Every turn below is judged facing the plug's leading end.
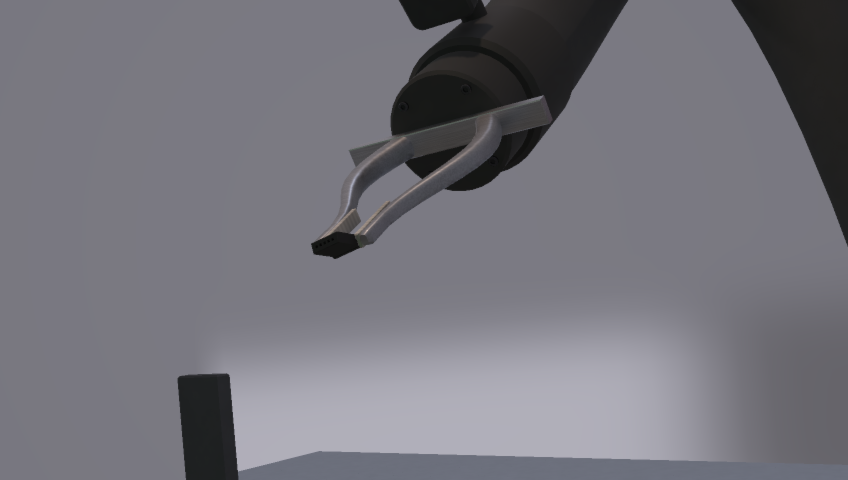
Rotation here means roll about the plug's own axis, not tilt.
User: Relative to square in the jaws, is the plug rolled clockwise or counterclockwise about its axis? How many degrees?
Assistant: 10 degrees counterclockwise
